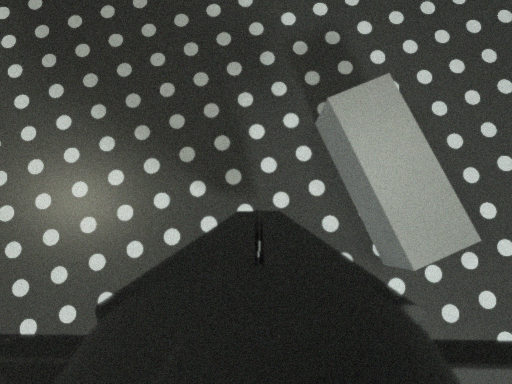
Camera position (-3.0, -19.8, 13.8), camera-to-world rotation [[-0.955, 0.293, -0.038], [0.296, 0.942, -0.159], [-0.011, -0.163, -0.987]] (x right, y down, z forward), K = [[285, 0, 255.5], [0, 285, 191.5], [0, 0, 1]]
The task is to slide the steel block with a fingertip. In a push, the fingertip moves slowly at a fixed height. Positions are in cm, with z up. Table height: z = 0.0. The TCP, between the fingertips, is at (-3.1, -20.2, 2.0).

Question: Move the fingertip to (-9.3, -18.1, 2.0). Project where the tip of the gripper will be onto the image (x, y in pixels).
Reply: (419, 231)

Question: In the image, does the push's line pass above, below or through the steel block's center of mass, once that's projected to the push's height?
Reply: Below it

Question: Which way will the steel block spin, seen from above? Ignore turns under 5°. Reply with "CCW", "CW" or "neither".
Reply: CCW

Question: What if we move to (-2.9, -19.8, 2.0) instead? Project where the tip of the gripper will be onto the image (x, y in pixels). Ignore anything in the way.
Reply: (256, 238)

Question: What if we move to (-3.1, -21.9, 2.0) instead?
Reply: (246, 188)
